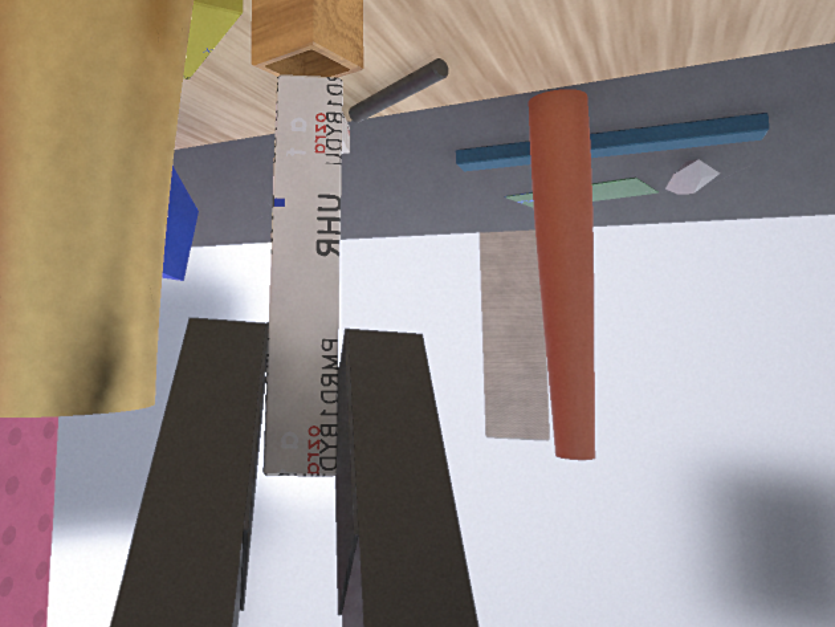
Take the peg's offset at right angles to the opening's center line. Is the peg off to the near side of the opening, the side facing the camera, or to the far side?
near

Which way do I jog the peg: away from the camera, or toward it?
away

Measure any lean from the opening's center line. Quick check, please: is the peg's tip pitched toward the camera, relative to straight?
No

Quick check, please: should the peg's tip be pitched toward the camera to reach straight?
Yes

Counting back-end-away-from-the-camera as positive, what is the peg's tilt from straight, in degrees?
-3.9 degrees
